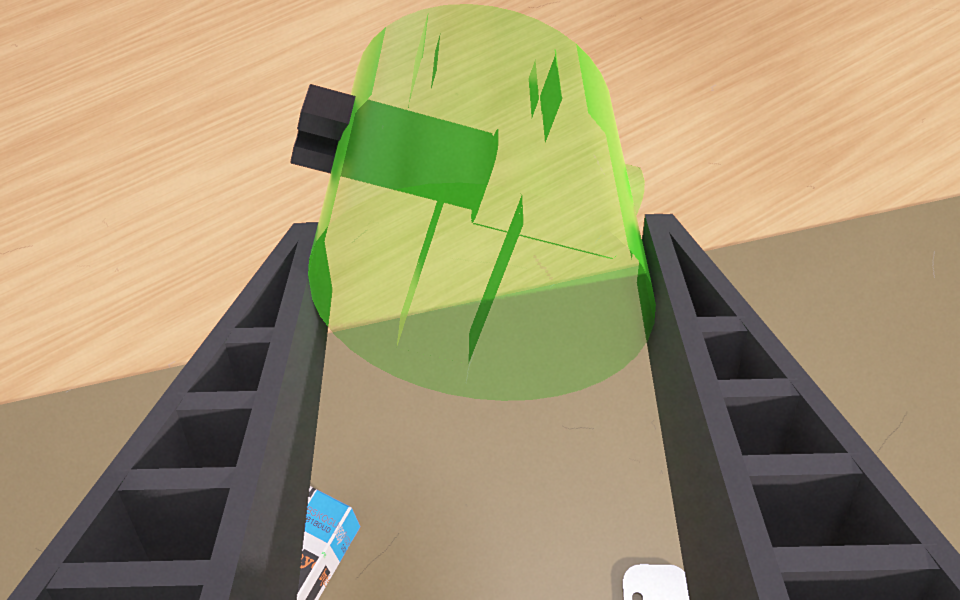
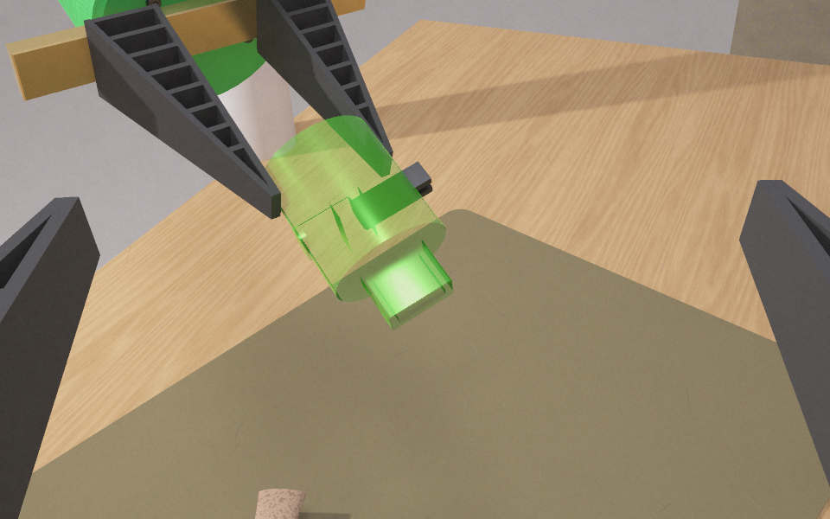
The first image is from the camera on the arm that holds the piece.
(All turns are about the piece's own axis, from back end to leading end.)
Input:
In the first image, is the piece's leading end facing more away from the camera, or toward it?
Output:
Away
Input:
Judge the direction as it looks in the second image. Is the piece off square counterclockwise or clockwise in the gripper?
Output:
Counterclockwise
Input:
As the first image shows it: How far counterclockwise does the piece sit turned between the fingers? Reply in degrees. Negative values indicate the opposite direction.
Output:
-18
